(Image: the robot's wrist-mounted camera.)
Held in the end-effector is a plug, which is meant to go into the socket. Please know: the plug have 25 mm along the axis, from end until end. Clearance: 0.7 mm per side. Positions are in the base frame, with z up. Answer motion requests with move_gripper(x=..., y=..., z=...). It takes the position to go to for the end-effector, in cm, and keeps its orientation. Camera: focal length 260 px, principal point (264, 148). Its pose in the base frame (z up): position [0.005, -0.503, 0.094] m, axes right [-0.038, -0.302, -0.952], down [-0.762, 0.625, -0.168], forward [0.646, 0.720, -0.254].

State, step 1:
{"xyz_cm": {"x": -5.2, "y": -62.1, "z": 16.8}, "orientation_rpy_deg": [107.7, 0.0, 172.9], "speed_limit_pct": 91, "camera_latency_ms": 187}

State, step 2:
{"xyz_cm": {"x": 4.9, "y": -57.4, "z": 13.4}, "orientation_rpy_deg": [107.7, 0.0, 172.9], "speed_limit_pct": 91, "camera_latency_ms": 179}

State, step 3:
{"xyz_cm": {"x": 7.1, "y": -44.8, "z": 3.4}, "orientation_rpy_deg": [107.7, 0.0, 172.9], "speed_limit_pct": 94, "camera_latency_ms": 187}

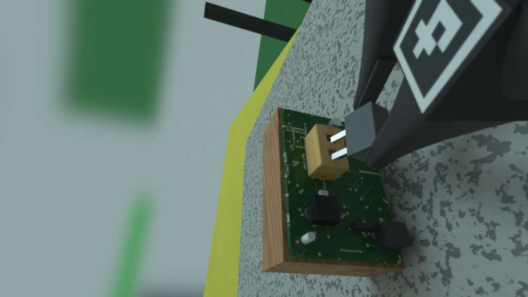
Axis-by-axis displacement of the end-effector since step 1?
{"x": 12.3, "y": 17.3, "z": -13.4}

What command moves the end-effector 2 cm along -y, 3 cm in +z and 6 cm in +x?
move_gripper(x=13.1, y=-46.8, z=6.4)

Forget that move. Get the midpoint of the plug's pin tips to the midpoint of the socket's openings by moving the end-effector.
move_gripper(x=7.6, y=-44.6, z=3.2)
